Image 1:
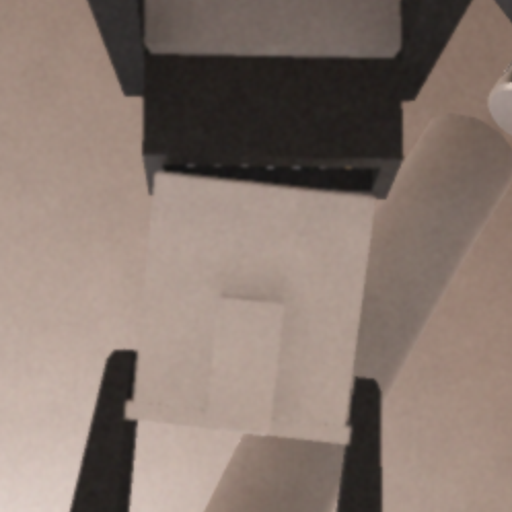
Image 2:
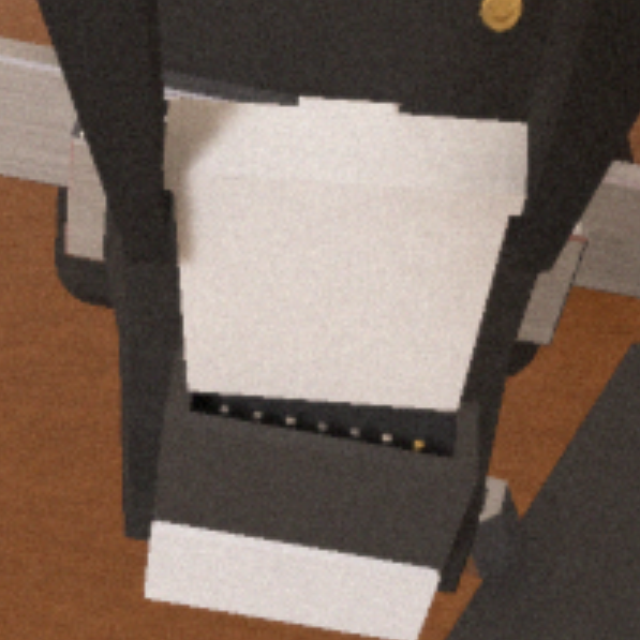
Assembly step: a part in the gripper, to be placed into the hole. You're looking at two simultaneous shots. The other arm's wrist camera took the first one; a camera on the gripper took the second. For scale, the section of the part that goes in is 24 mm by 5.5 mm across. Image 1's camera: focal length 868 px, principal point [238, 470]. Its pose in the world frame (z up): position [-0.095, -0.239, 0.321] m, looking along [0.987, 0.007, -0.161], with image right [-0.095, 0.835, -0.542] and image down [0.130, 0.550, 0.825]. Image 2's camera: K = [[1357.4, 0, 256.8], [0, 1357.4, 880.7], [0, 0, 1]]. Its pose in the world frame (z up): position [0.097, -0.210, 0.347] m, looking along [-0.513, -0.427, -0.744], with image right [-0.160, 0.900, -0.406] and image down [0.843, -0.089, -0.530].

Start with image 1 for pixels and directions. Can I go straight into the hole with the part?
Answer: Not yet. Swing the part's back end 6.9° right and 16.9° towards the camera, pivoting on its leading end. Turn it 2.1° clockwise, as seen from its back end. Move the part 0.6 mm right and 2.3 mm away from the camera. Then guide it straight in.
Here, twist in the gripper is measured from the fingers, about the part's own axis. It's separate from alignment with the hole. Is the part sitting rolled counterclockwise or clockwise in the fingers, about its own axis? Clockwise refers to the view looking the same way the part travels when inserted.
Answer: clockwise
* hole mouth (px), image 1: [270, 178]
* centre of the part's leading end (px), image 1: [265, 187]
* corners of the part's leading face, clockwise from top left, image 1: [155, 170], [376, 195], [370, 203], [161, 179]
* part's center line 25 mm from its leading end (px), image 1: [239, 410]
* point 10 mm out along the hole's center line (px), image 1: [270, 262]
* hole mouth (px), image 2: [325, 413]
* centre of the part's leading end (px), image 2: [324, 375]
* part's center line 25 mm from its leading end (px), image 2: [343, 168]
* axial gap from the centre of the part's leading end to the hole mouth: 2.2 mm
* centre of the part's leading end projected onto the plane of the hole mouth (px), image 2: [319, 395]
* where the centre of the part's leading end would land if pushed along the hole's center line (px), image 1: [265, 168]
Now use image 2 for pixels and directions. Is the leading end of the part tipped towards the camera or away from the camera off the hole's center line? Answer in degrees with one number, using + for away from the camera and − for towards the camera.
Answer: 17.7
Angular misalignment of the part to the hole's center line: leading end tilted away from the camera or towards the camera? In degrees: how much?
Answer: away, 17.7°
